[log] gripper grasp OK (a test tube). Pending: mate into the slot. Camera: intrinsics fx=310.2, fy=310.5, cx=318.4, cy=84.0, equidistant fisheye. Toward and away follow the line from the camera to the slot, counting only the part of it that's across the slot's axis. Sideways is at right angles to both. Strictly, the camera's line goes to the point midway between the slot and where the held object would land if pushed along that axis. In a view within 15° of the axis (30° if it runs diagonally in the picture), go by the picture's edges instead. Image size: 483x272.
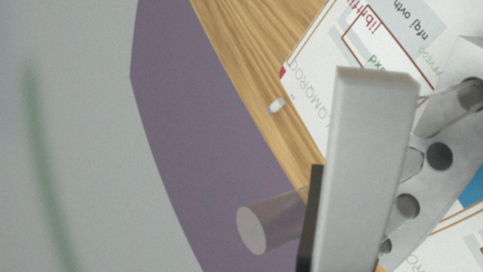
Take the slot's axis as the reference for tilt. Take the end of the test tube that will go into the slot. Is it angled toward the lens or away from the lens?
Away from the lens
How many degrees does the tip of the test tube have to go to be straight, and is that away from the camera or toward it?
3.3°, toward the camera
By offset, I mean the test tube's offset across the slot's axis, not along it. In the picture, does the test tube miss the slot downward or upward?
It misses upward in the picture.
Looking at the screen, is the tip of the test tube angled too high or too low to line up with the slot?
Too low
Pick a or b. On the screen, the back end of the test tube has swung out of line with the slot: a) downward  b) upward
b
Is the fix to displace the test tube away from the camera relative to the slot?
No
